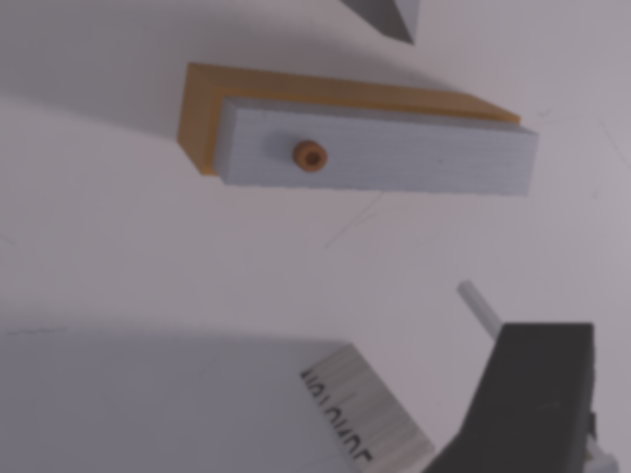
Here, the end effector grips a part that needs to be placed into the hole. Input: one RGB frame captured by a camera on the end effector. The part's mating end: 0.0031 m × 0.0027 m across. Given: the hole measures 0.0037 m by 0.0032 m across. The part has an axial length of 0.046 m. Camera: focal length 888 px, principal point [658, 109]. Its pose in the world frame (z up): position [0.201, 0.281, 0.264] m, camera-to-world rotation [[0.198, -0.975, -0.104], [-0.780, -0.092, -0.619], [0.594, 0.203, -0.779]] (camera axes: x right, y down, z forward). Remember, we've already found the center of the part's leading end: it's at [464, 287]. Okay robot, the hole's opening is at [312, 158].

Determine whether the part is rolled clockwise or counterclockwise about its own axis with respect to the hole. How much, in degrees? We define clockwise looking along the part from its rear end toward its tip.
Can't tell exactly from this view: probably between 1° counterclockwise and 34° counterclockwise. I'd look again from closer, or from another side.
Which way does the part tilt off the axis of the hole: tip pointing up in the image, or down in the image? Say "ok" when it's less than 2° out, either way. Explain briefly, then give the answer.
Tip at [464, 287]
30 mm back along its center line: [548, 398]
If it were straight, that would be at [558, 367]
The difference has a component of 28.6 px down in the image
At about 6.58 px/mm, that's 28.6 / 6.58 = 4.3 mm
Its rear end leans asin(4.3 / 30) = 8° that way, so its tip points up in the image
So: Up
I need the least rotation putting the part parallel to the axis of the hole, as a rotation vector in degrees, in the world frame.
[1, 9, 0]
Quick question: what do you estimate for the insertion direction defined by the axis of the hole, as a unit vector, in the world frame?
[0.00, 0.00, -1.00]
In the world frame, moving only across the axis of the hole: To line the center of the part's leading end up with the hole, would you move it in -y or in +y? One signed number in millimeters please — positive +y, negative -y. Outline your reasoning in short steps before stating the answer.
Move right ≈ 0.0 mm, along [0.25, -0.97, 0.00]
Move down in the image ≈ 0.0 mm, along [-0.97, -0.25, 0.00]
y: 0.0 × -0.97 + 0.0 × -0.25 = 0.0 mm
So: 0.0
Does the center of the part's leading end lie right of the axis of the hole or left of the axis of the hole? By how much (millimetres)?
0.0 mm
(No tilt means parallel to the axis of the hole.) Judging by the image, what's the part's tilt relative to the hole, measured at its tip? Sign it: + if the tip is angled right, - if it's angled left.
3°
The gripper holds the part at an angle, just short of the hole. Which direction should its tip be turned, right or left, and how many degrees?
Left, 3 degrees
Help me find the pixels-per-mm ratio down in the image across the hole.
4.1
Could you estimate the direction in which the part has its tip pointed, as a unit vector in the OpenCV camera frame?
[-0.55, -0.35, 0.76]
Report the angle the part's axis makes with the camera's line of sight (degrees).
39
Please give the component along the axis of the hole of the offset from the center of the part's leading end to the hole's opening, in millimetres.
84.1
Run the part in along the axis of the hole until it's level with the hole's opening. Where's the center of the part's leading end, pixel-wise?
[312, 158]
